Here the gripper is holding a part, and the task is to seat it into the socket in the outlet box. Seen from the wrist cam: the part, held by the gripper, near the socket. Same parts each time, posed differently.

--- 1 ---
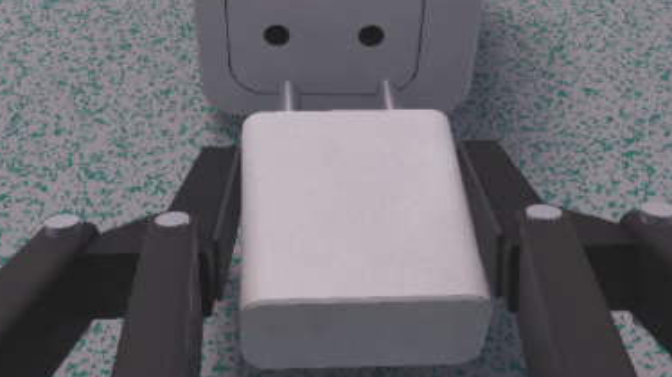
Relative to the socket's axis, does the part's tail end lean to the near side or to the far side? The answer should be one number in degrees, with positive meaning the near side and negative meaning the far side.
-2
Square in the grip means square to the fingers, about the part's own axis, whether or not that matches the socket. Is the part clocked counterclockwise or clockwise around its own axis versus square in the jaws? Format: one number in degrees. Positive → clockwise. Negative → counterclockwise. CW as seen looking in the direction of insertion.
3
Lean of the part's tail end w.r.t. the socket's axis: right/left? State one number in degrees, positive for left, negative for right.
-3
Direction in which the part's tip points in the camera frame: [-0.03, -0.66, 0.75]

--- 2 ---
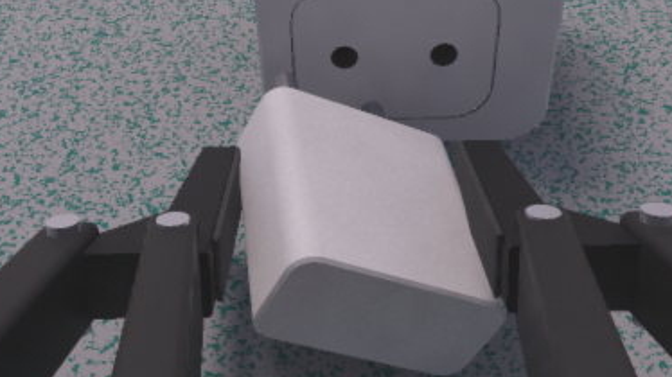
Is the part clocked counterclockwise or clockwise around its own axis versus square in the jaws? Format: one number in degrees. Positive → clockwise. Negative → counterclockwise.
29
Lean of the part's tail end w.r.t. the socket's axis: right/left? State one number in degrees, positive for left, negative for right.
-7
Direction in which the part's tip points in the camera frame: [-0.11, -0.59, 0.80]

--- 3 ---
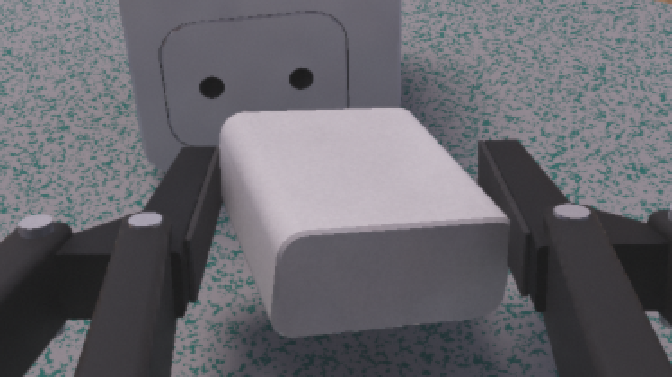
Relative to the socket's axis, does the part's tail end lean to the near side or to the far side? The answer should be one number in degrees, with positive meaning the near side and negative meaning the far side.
5
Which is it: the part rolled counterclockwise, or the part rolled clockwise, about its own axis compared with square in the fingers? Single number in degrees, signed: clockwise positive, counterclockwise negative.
8
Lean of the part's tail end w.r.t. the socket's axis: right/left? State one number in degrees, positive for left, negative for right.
-10
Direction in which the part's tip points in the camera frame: [-0.26, -0.39, 0.88]

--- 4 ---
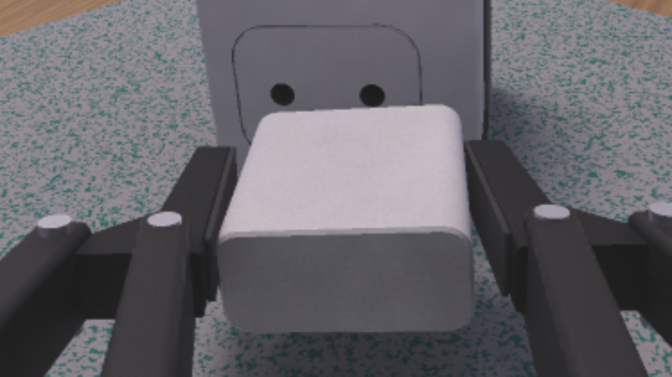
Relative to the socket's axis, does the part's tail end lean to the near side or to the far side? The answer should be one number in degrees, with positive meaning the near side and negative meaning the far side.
4
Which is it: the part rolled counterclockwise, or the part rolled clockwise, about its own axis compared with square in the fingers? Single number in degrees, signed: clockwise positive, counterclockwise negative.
-4
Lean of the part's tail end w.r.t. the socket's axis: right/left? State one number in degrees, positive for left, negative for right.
-4
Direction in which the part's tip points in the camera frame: [0.13, -0.41, 0.90]

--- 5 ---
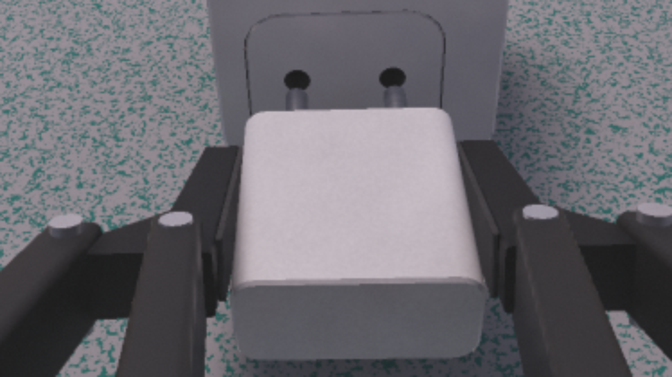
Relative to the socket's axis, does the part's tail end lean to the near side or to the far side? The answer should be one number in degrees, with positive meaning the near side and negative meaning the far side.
0
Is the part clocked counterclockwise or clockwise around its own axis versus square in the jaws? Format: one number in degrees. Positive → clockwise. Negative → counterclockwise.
0
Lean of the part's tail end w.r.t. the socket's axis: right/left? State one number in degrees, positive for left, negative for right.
0
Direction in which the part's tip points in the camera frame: [0.02, -0.59, 0.80]

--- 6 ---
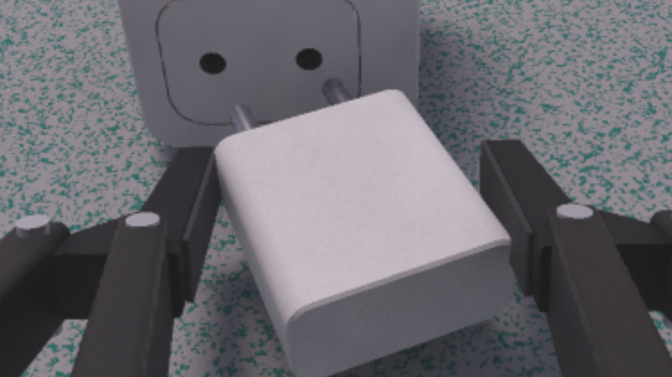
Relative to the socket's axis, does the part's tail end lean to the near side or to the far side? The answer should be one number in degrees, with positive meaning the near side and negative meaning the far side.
2
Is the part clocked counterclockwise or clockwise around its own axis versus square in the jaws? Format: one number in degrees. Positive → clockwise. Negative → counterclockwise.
-3
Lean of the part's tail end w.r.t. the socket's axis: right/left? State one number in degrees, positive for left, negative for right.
-20
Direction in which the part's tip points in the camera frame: [-0.32, -0.56, 0.76]

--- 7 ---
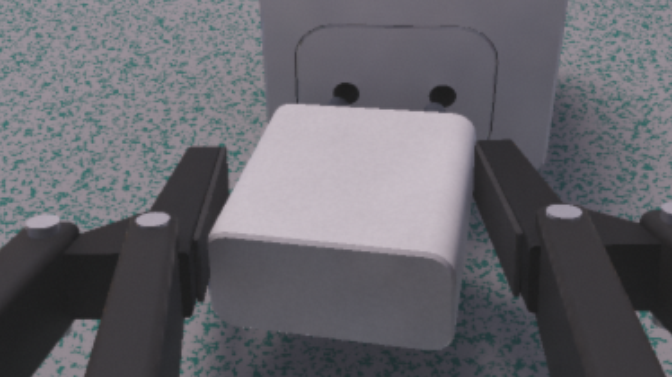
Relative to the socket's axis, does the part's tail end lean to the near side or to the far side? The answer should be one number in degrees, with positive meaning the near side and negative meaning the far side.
5
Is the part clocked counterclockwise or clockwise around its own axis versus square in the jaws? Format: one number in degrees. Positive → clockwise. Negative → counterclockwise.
-1
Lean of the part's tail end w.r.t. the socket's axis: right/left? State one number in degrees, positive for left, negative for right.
7
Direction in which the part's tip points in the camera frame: [0.25, -0.46, 0.85]

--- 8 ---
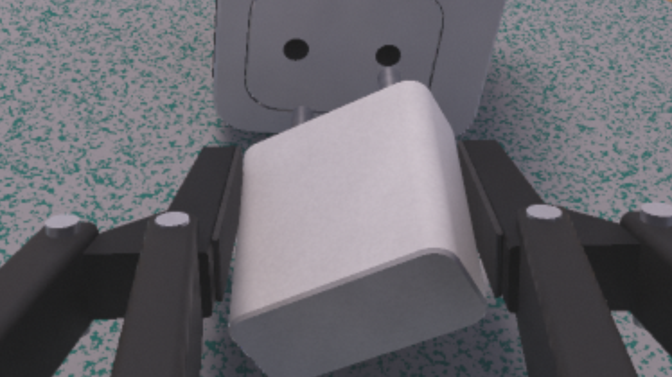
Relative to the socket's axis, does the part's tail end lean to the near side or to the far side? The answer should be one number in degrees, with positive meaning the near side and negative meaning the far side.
-1
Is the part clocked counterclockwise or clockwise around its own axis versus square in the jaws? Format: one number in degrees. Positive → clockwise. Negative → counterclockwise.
-27
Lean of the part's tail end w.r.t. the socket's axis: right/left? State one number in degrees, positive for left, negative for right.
2
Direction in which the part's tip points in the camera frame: [0.02, -0.59, 0.80]
